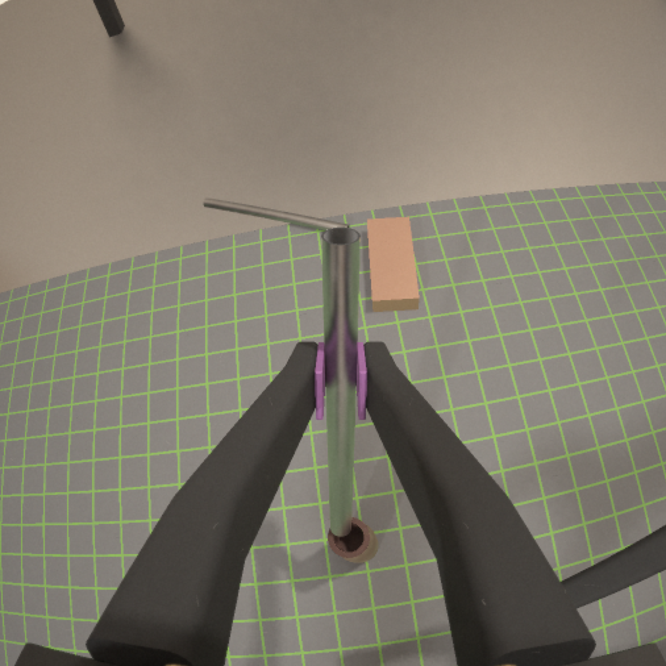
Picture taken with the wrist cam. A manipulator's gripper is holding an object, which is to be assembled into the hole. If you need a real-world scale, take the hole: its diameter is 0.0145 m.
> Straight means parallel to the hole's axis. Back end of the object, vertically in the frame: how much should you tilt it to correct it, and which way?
24°, down
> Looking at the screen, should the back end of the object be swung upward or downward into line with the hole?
downward
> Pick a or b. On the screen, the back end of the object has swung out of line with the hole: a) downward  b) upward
b
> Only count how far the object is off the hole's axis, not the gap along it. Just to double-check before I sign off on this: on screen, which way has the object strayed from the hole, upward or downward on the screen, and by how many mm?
Upward, 4.8 mm
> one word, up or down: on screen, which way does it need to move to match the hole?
down
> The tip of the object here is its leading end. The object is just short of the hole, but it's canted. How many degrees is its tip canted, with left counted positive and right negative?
+5°
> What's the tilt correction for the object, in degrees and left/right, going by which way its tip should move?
5° right
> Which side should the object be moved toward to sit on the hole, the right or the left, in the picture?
right
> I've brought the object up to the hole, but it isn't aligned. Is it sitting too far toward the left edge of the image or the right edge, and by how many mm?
The left edge, 3.5 mm
